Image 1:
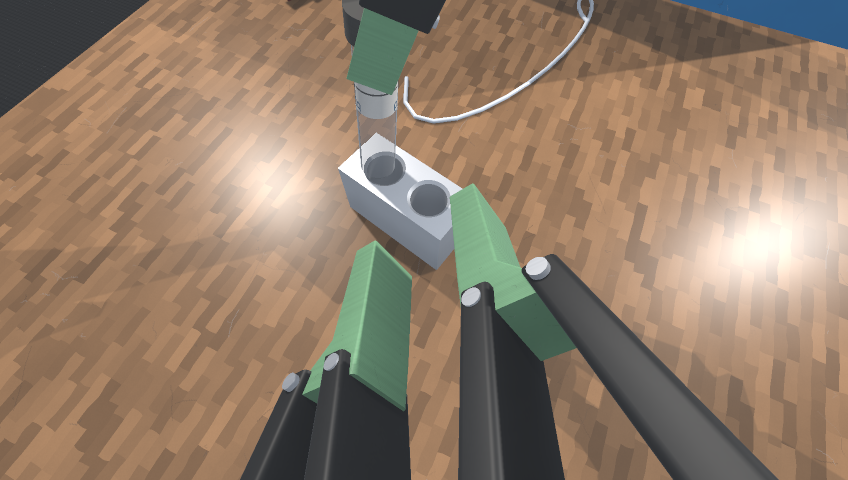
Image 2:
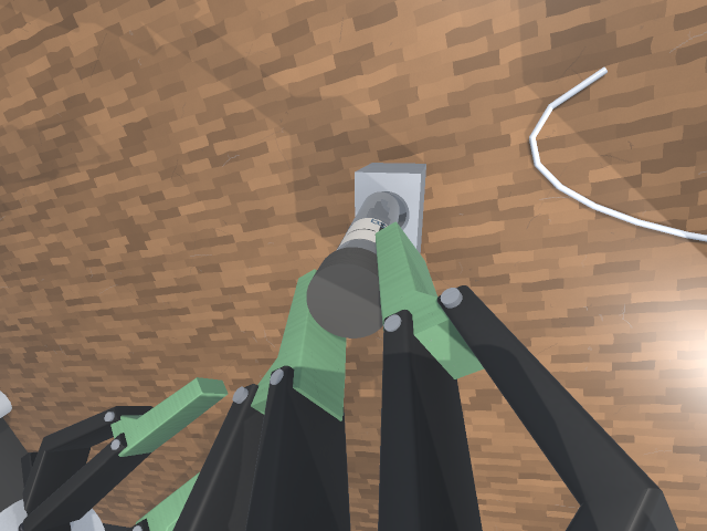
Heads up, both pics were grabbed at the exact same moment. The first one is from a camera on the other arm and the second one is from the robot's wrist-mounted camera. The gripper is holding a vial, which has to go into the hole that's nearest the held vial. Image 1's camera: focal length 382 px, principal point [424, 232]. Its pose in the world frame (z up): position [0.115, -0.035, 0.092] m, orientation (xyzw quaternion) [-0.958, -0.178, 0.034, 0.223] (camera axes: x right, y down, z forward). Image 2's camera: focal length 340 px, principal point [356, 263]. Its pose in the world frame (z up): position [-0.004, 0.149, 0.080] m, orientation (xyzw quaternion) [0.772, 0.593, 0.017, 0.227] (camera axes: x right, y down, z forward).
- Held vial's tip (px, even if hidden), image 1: [377, 165]
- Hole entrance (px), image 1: [384, 168]
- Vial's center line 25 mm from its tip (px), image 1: [377, 140]
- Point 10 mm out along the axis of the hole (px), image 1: [383, 159]
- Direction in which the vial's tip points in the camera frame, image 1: [-0.09, 0.48, 0.87]
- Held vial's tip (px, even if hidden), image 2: [380, 210]
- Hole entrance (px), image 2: [386, 214]
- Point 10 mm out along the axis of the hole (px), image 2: [383, 218]
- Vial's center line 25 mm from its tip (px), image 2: [376, 222]
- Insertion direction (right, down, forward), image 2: [0.24, -0.37, 0.90]
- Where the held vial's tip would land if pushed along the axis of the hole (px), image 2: [381, 209]
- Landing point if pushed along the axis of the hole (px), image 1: [378, 168]

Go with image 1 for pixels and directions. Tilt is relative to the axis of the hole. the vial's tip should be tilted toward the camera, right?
no

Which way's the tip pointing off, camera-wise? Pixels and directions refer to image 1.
Toward the camera.

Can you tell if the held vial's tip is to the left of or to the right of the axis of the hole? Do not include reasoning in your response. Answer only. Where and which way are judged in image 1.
Left

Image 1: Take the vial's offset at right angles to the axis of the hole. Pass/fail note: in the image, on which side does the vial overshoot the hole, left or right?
Left

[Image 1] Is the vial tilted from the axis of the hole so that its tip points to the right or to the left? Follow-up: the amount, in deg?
Left, 5°

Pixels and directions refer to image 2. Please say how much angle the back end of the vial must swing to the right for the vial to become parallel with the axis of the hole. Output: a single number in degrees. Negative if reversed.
-5

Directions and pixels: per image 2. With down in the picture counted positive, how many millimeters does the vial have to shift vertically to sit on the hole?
3 mm

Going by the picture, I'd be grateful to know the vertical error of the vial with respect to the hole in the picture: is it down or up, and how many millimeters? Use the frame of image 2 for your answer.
Up, 3 mm
